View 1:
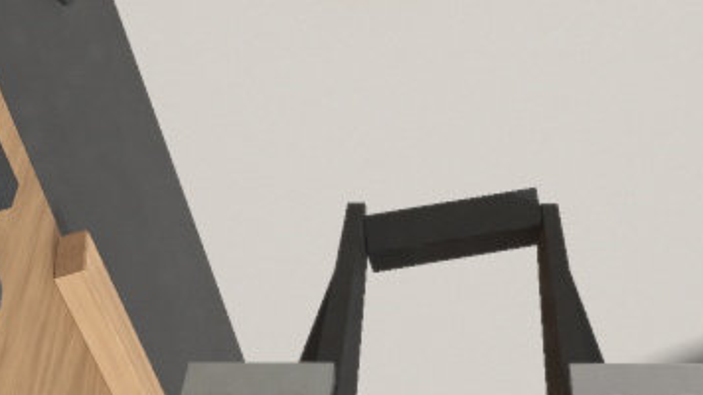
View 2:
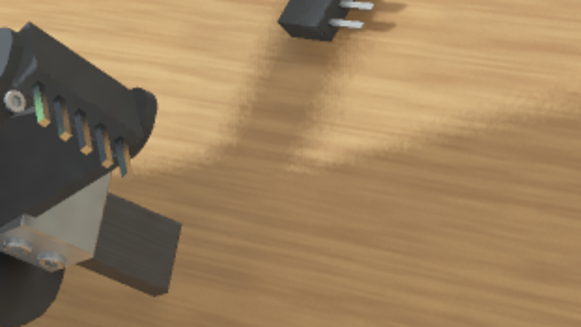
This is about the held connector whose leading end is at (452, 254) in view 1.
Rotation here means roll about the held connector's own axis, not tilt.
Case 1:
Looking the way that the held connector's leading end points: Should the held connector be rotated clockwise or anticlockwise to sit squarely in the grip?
clockwise
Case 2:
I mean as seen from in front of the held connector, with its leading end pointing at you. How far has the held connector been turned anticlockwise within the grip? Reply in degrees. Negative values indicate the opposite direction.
-10
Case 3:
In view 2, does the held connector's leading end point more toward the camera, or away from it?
toward
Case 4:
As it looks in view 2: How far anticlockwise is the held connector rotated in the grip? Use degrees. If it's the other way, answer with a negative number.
-10
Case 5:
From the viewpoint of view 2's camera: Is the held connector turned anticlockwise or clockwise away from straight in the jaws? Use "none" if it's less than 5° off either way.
clockwise
